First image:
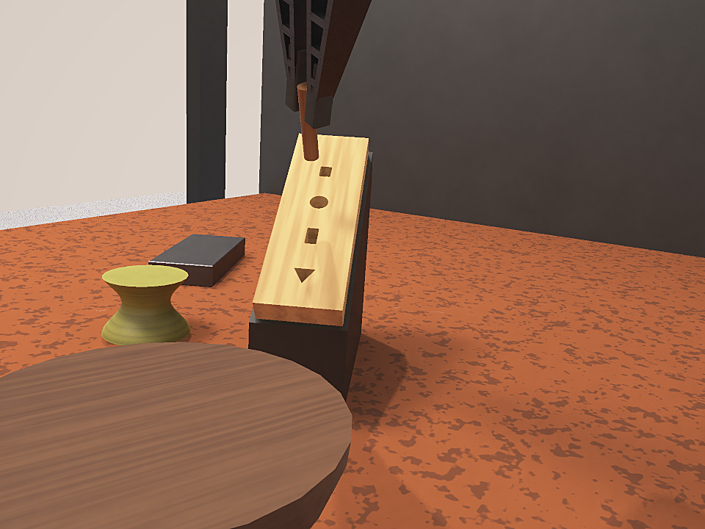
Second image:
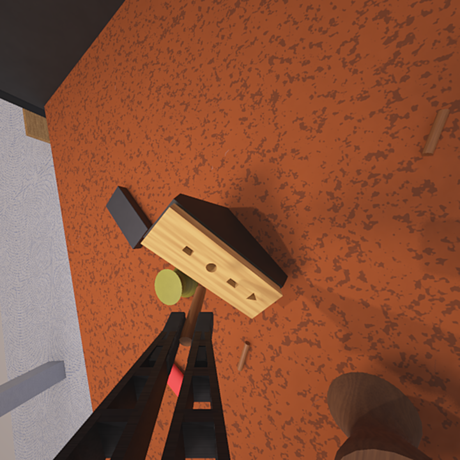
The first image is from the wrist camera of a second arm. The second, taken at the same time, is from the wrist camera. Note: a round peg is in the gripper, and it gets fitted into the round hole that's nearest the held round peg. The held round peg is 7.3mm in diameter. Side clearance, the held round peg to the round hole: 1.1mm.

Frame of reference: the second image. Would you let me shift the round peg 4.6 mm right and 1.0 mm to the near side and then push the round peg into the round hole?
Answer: Not yet. Tilt the round peg's tail end 3° right, pivoting on its tip. Then make that move, and slide it straight in.
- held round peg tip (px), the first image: (311, 156)
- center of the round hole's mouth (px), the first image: (318, 202)
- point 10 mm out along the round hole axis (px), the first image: (318, 187)
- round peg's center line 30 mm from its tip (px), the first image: (306, 101)
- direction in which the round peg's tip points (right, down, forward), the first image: [0.03, 0.71, 0.71]
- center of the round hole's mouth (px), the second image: (211, 267)
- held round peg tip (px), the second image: (201, 289)
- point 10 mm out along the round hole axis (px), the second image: (210, 275)
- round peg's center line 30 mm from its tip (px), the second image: (189, 328)
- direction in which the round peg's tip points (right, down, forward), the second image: [0.06, -0.39, 0.92]
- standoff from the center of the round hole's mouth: 25.8 mm
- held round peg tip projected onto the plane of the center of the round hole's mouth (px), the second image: (205, 267)
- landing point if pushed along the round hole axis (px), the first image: (313, 197)
